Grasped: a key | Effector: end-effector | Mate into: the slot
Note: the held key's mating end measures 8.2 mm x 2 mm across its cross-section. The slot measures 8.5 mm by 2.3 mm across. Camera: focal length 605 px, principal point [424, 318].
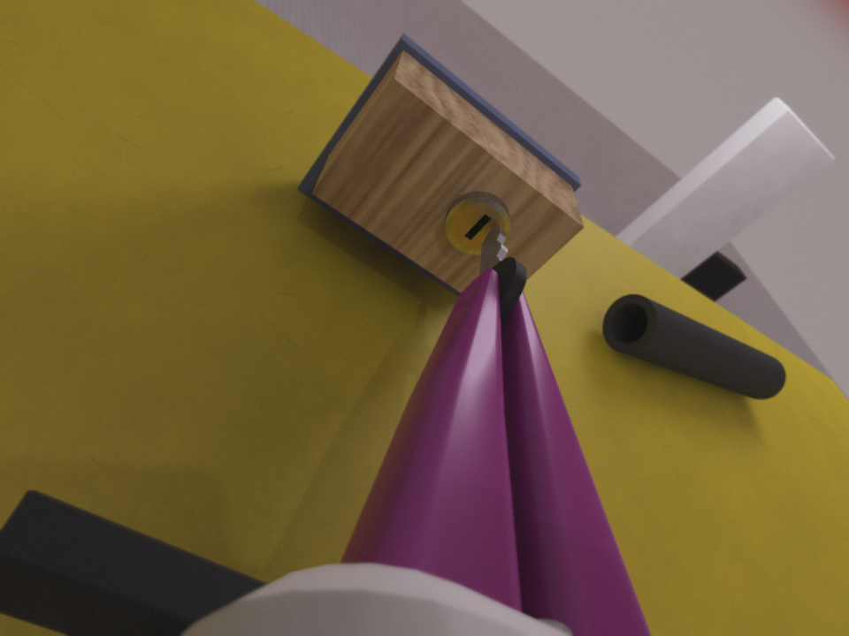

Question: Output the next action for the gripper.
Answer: Swing the key's rear end 3° right and 3° away from the camera, pivoting on its leading end. Move the key 4.5 mm left. Then slide it straight in.
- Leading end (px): [495, 230]
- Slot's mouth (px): [477, 227]
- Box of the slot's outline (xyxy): [464, 213, 491, 240]
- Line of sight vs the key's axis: 27°
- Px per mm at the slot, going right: 3.8
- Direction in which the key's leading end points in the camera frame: [0.11, -0.58, 0.81]
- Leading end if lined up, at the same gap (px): [477, 230]
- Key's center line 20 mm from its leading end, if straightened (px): [498, 273]
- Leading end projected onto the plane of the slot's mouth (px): [495, 227]
